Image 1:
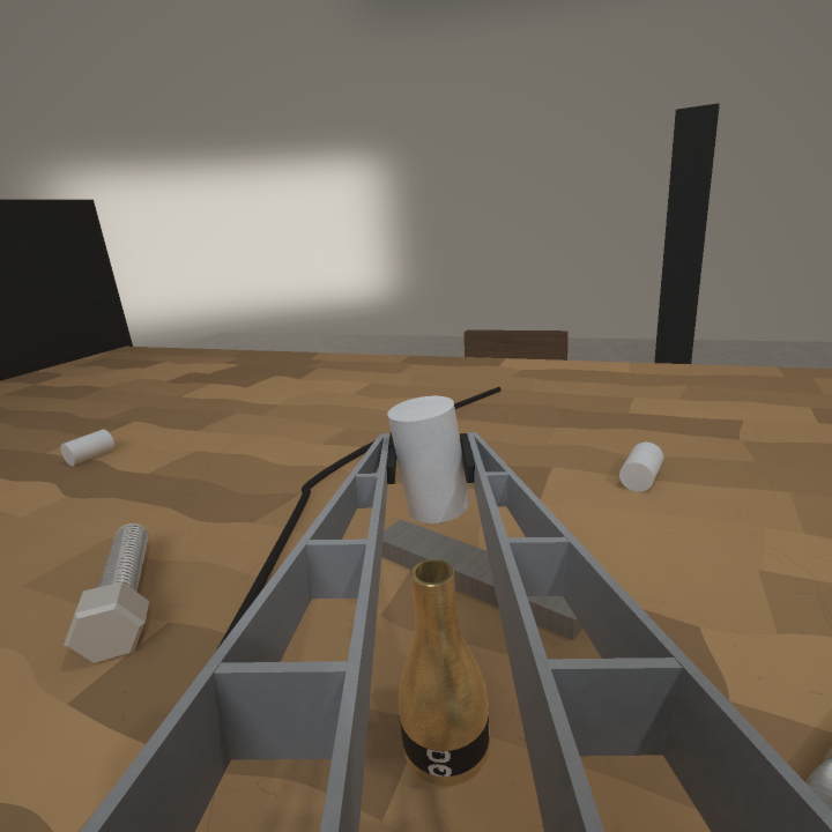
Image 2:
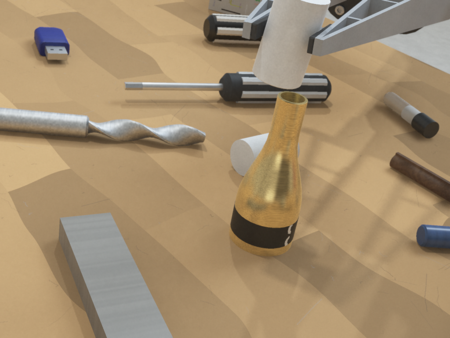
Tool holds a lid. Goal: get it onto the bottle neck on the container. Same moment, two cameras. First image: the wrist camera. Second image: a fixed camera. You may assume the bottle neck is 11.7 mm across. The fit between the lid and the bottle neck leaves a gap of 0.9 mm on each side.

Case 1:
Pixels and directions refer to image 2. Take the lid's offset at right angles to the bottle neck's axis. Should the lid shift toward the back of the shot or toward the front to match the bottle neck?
Toward the back

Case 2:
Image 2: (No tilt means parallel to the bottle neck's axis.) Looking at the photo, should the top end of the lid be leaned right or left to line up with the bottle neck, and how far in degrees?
Left, 6°

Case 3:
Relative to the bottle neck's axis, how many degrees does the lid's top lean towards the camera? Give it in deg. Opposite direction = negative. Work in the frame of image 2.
1
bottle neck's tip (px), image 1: [432, 571]
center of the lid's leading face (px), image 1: [439, 506]
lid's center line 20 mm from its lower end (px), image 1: [427, 444]
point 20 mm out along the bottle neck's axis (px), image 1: [427, 507]
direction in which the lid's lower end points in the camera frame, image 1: [0.18, 0.92, 0.35]
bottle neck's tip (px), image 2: [292, 97]
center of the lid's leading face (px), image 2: [276, 77]
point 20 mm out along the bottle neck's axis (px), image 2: [304, 47]
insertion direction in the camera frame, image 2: [-0.17, 0.86, 0.48]
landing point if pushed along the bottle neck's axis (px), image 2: [270, 106]
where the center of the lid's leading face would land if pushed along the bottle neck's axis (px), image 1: [441, 539]

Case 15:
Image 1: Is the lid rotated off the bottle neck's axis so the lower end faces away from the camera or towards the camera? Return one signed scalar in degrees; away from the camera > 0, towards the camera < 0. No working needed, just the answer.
0

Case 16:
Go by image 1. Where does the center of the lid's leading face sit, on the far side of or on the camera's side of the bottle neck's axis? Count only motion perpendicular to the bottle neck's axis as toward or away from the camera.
far side
